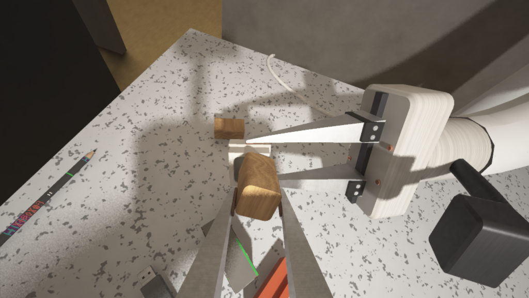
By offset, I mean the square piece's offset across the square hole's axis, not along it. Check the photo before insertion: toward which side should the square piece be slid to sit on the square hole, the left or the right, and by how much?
The left, 5.5 mm
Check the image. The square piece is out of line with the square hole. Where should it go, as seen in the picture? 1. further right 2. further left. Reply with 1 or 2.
2
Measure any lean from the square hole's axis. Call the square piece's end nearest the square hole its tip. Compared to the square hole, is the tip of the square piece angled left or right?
Left.
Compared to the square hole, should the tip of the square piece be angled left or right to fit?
Right.
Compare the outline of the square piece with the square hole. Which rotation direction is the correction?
Counterclockwise
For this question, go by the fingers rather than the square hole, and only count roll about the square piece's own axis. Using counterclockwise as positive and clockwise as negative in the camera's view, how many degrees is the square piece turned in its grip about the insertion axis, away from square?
-20°
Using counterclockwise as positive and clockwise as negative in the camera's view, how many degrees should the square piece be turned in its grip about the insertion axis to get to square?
+20°
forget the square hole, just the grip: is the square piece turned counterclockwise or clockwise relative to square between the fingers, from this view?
clockwise
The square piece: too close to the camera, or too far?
Too close
